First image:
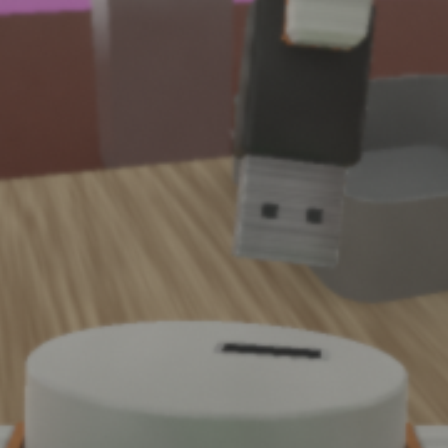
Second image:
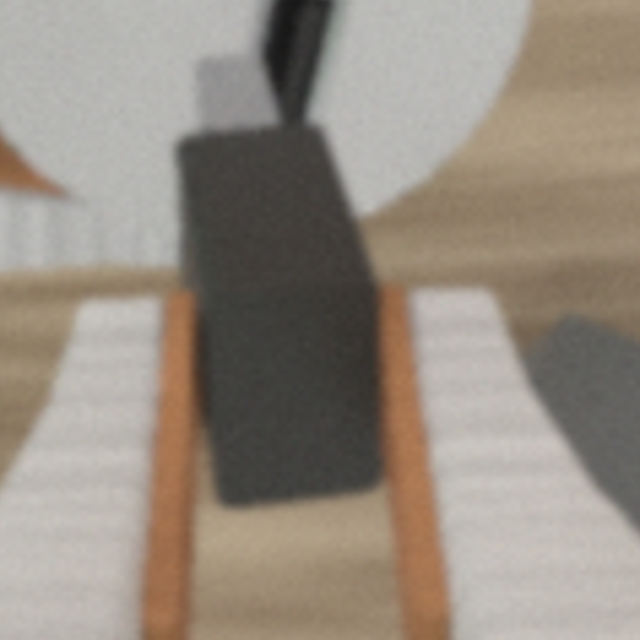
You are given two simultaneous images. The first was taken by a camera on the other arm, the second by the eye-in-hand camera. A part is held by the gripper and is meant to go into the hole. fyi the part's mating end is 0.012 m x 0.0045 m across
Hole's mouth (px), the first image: (271, 351)
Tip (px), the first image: (283, 261)
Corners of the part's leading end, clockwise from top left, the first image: (230, 256), (327, 266), (337, 267), (235, 257)
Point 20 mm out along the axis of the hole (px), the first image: (278, 192)
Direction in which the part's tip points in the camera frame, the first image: [-0.11, 0.99, -0.02]
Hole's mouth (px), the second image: (289, 63)
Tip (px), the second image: (229, 130)
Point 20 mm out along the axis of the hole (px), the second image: (307, 177)
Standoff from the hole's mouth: 11.9 mm
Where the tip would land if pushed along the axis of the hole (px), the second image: (225, 66)
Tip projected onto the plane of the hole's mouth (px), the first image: (278, 360)
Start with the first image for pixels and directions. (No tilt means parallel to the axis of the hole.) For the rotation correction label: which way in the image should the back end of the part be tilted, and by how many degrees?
Left, 3.5°
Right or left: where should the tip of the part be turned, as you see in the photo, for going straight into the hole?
right
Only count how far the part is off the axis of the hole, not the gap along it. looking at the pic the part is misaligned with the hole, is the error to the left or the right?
to the right
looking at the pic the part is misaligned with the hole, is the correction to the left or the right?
to the left
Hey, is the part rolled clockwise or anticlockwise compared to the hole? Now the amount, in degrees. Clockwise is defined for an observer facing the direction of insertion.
Anticlockwise, 14.3°
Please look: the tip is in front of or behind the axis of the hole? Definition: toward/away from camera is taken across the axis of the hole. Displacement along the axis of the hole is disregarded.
In front
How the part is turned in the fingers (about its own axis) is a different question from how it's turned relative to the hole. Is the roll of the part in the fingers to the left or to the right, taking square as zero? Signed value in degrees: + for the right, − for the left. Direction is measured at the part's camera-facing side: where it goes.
-0.1
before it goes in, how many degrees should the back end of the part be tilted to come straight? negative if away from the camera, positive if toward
+6.1°
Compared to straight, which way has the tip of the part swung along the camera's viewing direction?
Toward the camera
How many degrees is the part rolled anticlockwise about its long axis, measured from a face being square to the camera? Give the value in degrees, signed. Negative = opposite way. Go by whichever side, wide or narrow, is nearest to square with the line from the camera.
11.2
